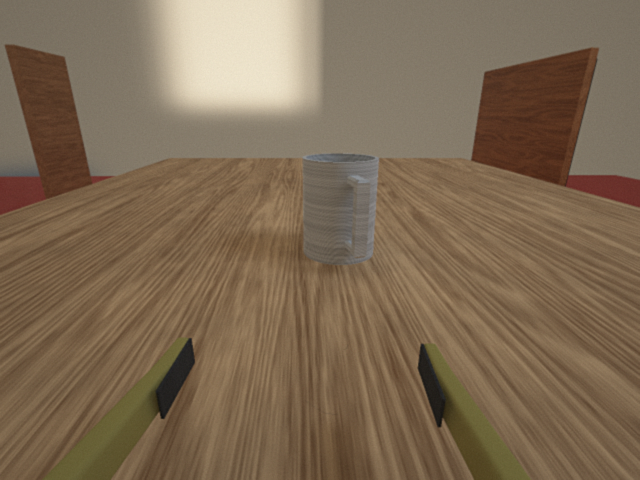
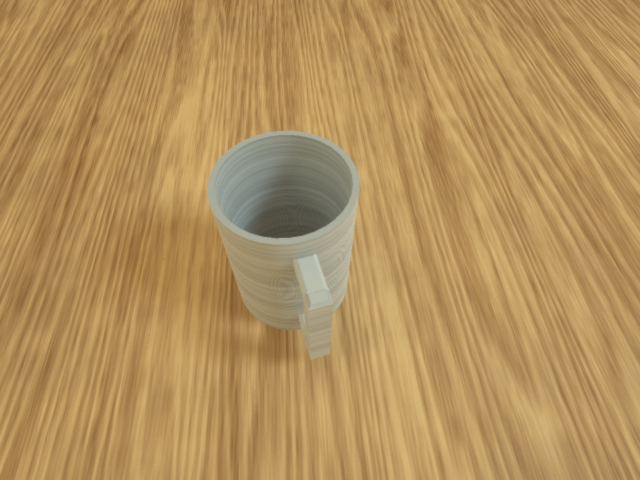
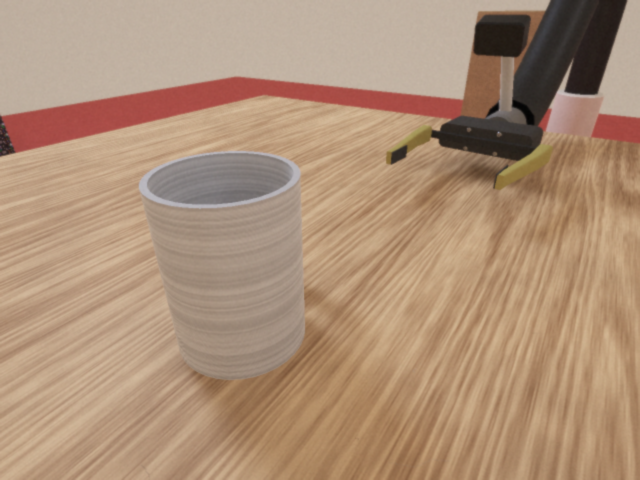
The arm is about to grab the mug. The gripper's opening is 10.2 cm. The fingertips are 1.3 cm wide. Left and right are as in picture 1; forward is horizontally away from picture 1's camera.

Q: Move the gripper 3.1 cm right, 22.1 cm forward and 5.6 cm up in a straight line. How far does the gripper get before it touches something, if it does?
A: All the way
